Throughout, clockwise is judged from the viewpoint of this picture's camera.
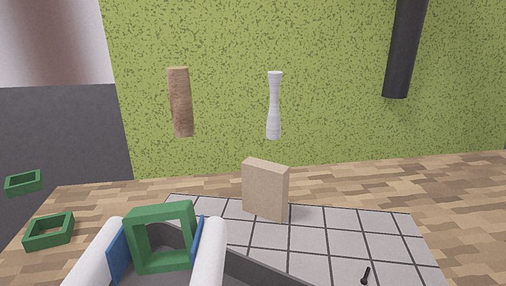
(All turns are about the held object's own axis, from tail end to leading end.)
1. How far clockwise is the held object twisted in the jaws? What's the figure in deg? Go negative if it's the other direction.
-9
